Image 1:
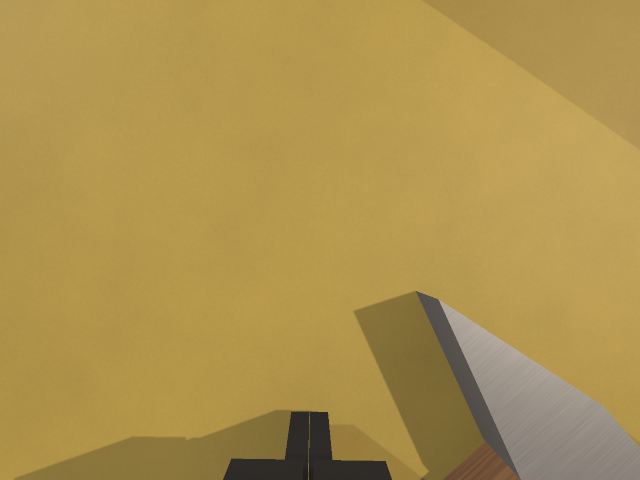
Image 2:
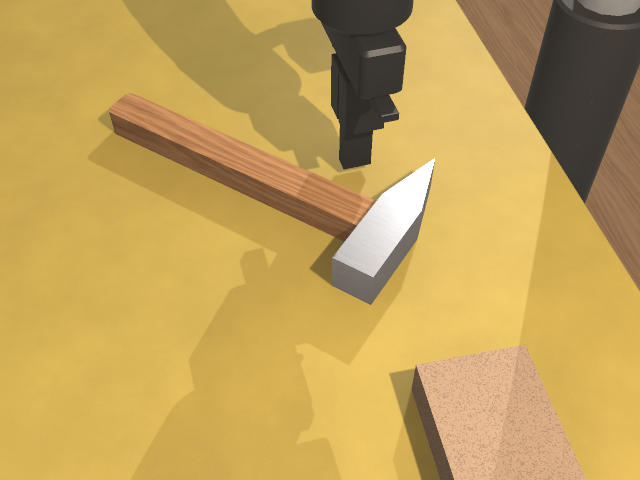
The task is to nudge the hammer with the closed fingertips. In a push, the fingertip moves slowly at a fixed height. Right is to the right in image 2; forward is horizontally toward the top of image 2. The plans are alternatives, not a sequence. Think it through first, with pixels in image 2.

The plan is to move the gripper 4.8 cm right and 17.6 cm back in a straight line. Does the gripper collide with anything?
Path of the gripper's tip: (354, 163) to (447, 378)
Height above the table: 0.6 cm to 0.6 cm
After 3.9 cm, a finger hits the hammer at (360, 193).
Answer: Yes

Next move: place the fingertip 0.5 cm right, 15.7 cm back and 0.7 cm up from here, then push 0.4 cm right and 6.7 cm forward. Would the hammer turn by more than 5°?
Center of mass: (368, 226)
Path: (372, 344) to (372, 254)
Looking along the push, its line passes 0.3 cm right of the center of mass.
That leaves almost no lever to turn it.
Answer: No
